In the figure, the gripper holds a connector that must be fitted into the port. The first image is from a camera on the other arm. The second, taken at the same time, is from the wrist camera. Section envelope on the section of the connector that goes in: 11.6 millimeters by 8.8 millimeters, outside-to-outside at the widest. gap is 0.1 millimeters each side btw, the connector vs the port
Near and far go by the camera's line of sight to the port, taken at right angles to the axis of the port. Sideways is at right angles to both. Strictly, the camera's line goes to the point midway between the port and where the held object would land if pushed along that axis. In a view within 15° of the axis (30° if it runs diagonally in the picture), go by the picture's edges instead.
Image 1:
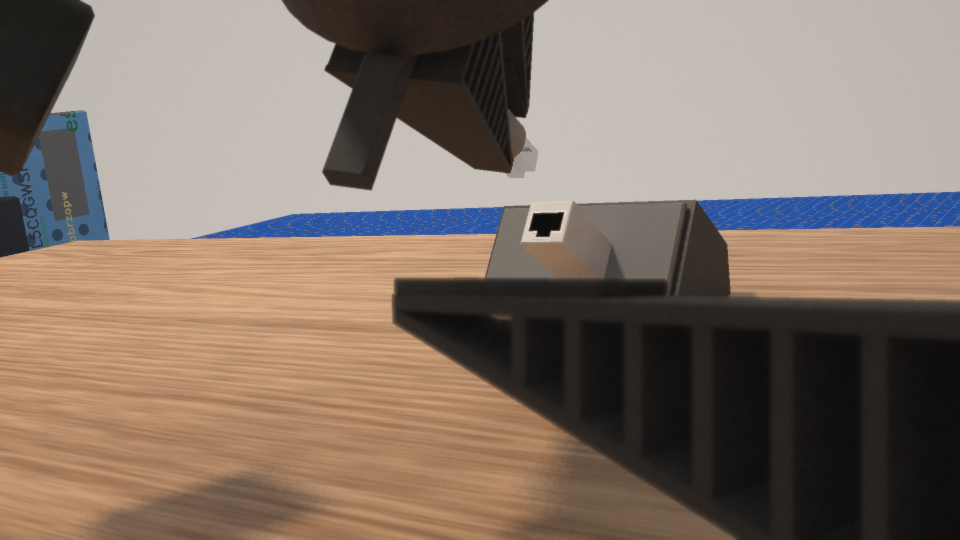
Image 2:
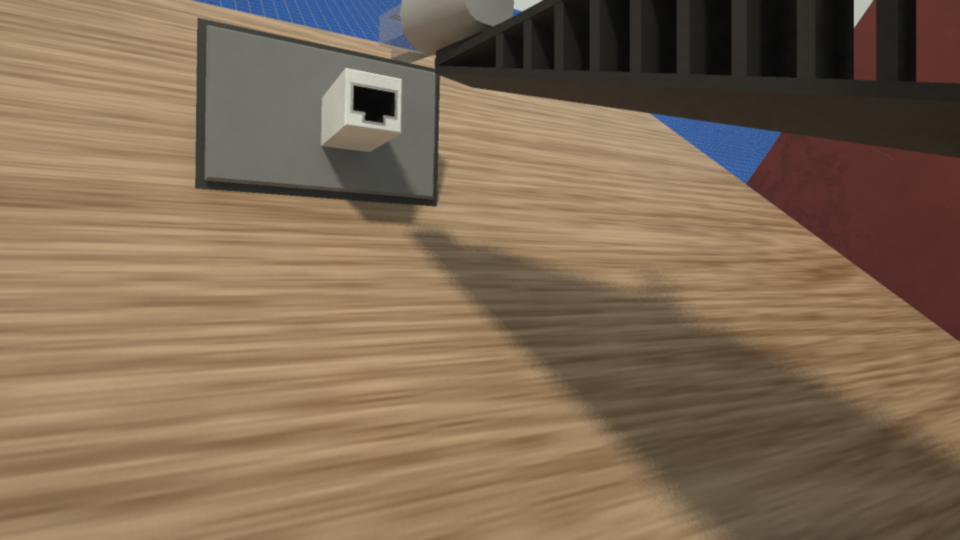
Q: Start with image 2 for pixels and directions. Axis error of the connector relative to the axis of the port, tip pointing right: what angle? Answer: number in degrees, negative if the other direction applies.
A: -7

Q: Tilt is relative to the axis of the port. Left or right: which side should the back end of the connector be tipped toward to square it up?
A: Left

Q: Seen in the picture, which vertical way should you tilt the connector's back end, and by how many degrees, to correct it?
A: Up, 7°

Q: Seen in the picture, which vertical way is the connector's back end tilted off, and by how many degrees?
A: Down, 7°

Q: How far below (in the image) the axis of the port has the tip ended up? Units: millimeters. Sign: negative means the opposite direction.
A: -9.5
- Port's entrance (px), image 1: (546, 221)
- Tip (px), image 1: (520, 161)
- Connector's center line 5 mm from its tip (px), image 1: (514, 155)
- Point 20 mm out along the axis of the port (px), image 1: (517, 191)
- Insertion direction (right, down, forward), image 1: [0.50, 0.43, 0.75]
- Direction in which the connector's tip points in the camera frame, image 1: [0.41, 0.31, 0.86]
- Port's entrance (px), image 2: (374, 101)
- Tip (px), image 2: (401, 37)
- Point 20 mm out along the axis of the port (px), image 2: (398, 80)
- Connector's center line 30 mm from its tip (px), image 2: (473, 4)
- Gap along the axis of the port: 22.2 mm
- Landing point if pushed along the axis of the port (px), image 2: (373, 66)
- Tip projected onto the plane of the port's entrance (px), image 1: (551, 196)
